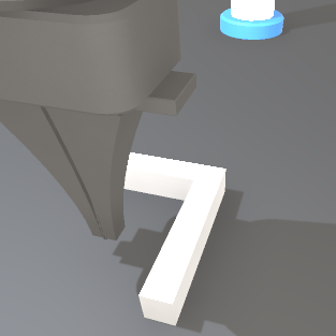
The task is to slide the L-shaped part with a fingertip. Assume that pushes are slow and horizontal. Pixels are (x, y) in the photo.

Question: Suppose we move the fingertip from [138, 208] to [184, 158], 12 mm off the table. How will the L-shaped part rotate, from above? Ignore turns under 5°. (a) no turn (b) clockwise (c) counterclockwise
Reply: b
